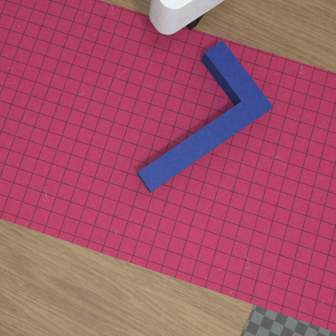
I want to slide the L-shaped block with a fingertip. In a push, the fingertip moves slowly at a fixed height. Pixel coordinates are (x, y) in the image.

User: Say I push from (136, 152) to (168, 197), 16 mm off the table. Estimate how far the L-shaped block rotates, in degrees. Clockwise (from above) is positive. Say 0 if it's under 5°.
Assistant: -20
